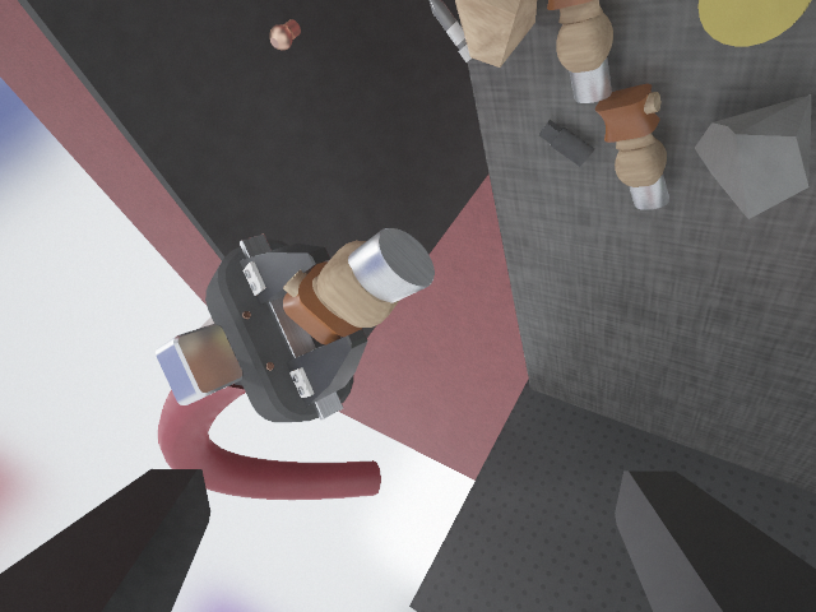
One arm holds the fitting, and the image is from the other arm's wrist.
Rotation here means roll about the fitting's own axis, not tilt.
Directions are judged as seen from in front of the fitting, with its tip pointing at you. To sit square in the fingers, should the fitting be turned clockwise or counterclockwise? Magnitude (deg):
26° clockwise
